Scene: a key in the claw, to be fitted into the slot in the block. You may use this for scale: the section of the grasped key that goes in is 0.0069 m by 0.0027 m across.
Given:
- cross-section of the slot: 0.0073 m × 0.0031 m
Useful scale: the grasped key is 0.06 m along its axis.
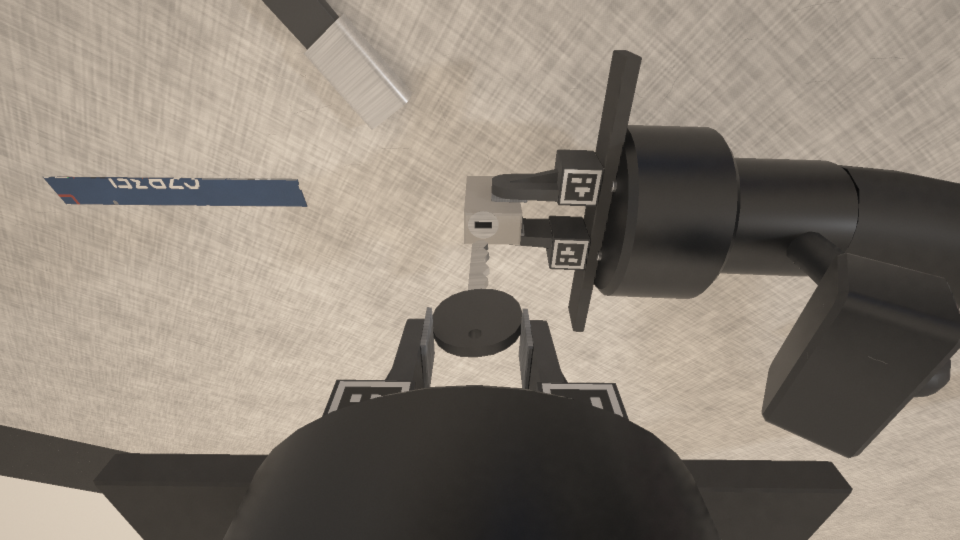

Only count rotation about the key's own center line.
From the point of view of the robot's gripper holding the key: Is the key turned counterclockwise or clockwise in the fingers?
counterclockwise
